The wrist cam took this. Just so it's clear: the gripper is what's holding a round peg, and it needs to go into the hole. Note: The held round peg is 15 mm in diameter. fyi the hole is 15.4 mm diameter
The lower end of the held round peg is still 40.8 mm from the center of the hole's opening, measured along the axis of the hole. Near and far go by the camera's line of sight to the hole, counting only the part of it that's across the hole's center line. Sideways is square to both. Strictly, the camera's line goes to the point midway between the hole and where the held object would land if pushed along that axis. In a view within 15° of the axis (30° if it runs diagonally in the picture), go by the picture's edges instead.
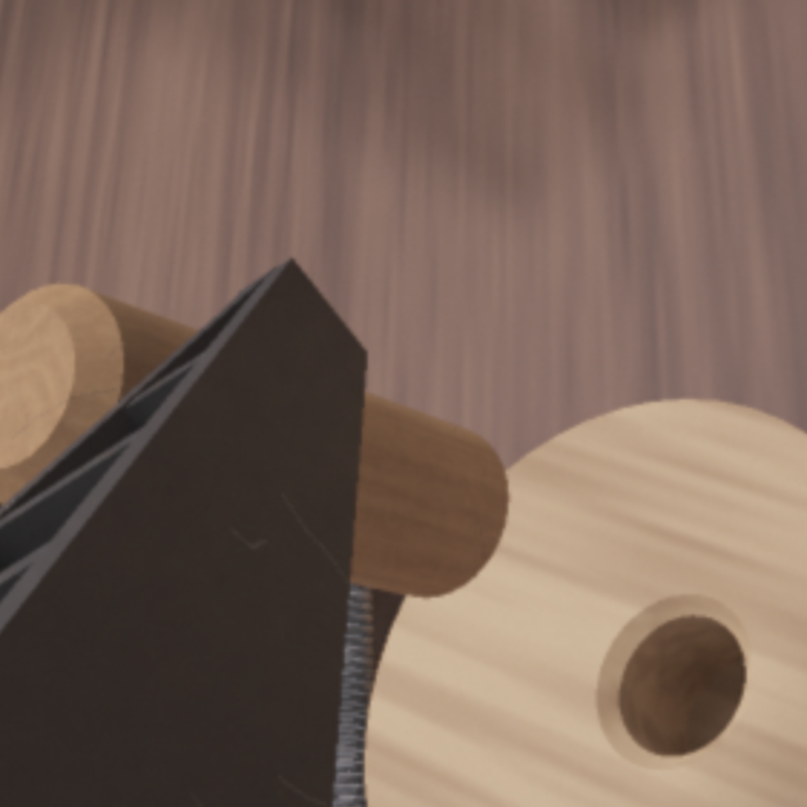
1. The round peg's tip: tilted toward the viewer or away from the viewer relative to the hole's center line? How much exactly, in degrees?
Away, 5°

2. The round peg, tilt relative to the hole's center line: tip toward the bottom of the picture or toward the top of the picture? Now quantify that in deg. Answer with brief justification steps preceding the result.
Tip at [451, 515]
30 mm back along its center line: [191, 438]
If it were straight, that would be at [204, 369]
The difference has a component of 66.8 px toward the bottom of the picture
At about 14.12 px/mm, that's 66.8 / 14.12 = 4.7 mm
Its tail end leans asin(4.7 / 30) = 9° that way, so its tip points toward the top of the picture
Answer: Up, 9°

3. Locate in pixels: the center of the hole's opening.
[673, 680]

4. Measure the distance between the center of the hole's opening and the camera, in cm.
18.9 cm

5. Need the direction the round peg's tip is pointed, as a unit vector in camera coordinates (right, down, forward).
[0.42, 0.25, 0.87]

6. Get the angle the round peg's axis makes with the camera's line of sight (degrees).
39°

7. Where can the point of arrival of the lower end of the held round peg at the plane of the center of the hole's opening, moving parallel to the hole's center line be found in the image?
[683, 653]
